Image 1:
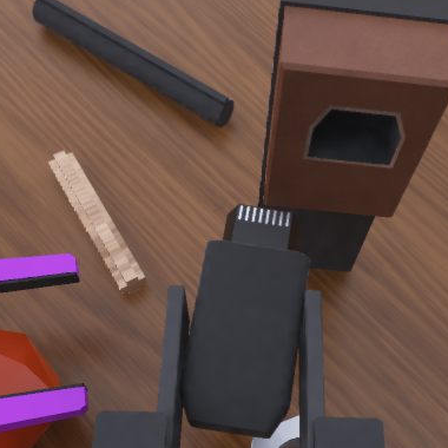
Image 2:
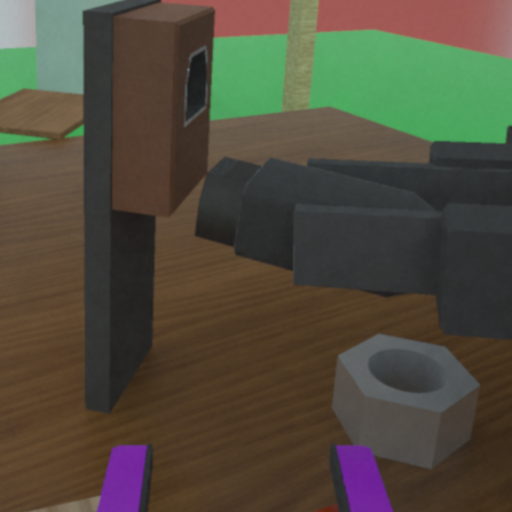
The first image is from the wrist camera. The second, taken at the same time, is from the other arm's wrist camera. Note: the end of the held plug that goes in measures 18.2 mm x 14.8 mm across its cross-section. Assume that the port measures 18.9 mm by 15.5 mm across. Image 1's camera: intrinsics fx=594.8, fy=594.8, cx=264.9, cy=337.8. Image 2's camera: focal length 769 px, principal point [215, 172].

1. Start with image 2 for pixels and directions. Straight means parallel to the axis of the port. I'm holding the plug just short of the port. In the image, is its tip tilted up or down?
Up
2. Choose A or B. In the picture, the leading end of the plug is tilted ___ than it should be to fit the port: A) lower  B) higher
B
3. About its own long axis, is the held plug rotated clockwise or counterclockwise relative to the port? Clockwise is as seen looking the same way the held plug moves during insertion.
counterclockwise
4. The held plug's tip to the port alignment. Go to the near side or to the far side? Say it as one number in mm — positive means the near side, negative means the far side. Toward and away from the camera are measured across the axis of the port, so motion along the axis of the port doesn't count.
-10.5
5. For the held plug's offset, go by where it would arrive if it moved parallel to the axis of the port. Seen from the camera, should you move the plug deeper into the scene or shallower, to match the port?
Deeper
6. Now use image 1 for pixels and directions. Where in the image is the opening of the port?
[355, 138]
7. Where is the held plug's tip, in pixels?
[264, 222]
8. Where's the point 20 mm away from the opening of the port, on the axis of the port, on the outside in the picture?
[354, 217]
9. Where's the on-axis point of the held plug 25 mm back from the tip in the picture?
[248, 319]
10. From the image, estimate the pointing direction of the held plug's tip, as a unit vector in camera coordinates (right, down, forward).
[0.15, -0.95, 0.27]
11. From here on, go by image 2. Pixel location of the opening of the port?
[196, 83]
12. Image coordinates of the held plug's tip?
[211, 193]
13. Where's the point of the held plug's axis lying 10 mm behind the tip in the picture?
[251, 203]
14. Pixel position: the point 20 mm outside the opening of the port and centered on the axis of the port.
[275, 91]
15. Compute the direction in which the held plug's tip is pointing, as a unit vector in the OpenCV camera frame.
[-0.94, -0.24, 0.25]
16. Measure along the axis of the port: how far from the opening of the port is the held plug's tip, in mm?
9.3 mm
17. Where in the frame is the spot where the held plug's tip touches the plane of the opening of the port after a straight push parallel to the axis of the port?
[173, 188]
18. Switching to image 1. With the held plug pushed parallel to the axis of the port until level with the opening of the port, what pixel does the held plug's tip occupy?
[267, 190]
